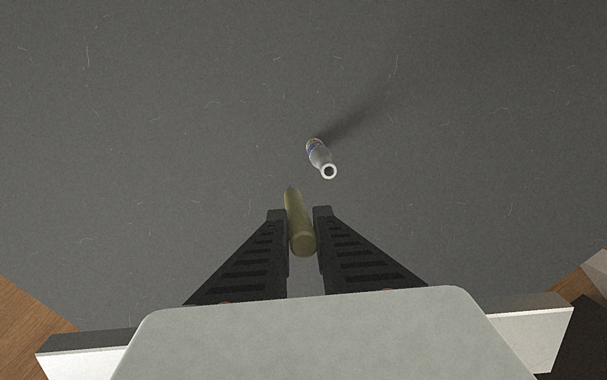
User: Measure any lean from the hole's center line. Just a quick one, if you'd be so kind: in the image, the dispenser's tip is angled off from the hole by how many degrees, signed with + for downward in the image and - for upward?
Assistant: +2.8°
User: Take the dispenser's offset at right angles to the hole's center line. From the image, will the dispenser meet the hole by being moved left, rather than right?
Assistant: No
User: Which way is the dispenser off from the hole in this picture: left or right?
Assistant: left
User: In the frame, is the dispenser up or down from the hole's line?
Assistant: It's down from the line in the frame.
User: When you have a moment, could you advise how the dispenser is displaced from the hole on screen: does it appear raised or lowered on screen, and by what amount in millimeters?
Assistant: Lowered, 8.1 mm
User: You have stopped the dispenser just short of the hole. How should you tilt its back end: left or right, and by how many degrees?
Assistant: Left, 3.1°
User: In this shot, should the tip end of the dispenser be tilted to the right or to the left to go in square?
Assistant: It should be tilted to the right.
